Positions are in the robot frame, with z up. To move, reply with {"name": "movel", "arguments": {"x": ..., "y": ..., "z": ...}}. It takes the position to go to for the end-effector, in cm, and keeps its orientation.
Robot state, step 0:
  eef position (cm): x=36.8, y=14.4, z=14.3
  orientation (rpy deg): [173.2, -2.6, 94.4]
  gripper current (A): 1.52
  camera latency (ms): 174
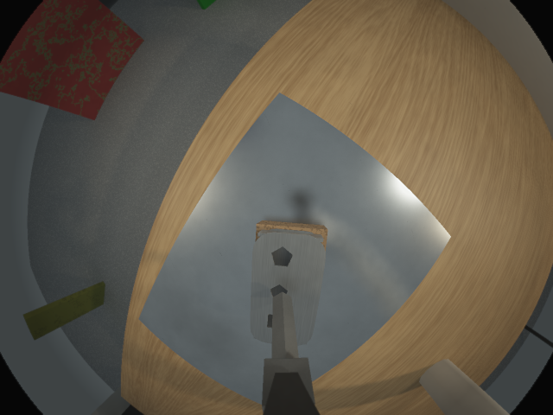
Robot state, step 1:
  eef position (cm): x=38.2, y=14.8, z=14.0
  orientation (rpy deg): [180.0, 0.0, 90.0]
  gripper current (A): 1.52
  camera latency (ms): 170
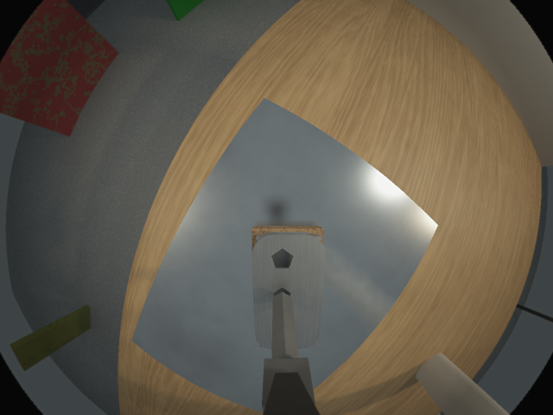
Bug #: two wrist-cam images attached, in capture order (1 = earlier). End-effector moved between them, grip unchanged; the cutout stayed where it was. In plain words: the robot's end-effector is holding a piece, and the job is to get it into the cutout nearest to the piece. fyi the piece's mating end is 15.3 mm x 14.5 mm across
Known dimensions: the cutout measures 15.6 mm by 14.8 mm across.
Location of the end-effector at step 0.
x=36.8, y=14.4, z=14.3
